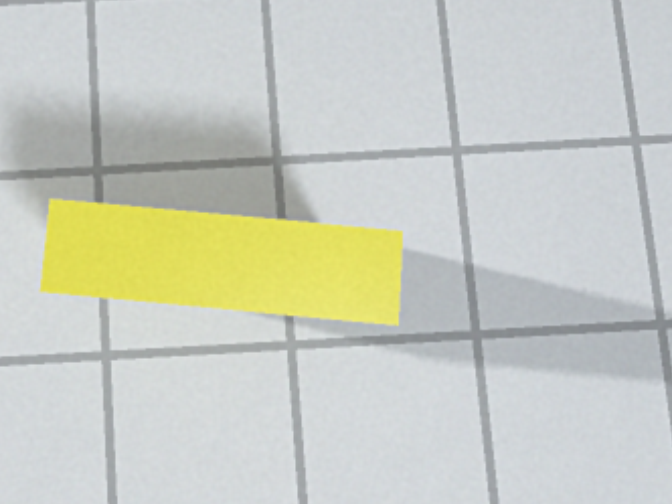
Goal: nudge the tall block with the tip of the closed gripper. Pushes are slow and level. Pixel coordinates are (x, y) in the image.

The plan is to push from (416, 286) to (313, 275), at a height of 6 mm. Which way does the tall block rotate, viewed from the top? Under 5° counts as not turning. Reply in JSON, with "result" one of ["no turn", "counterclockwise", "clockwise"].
{"result": "no turn"}
